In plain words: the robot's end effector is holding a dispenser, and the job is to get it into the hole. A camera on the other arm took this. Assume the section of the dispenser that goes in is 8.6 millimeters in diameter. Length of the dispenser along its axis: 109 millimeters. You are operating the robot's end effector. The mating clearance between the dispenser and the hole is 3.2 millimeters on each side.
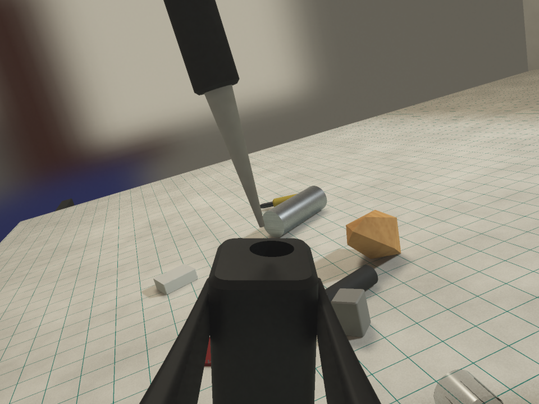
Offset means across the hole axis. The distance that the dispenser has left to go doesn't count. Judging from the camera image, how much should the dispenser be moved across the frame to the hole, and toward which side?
3.2 mm toward the right
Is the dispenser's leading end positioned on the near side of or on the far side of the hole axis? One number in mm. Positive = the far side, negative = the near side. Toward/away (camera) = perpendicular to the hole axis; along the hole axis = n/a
-6.2
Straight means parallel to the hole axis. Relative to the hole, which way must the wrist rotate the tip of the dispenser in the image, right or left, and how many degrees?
Left, 17 degrees
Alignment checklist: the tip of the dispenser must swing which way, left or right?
left
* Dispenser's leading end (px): x=262, y=226
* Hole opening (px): x=271, y=248
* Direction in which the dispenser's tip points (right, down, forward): [0.29, 0.93, 0.22]
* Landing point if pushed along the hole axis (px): x=262, y=255
